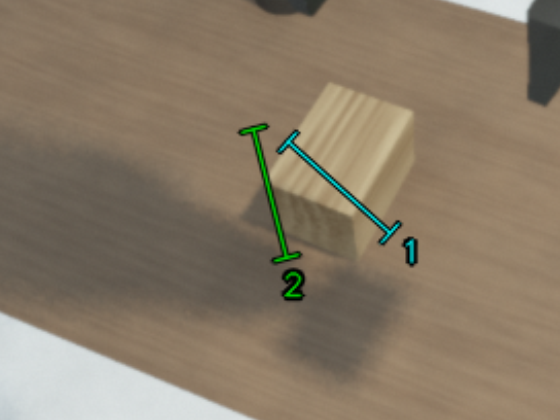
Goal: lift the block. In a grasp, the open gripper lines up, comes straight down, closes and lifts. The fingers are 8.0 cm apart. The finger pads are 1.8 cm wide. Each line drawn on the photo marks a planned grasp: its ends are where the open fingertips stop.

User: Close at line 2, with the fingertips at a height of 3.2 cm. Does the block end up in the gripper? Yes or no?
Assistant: No
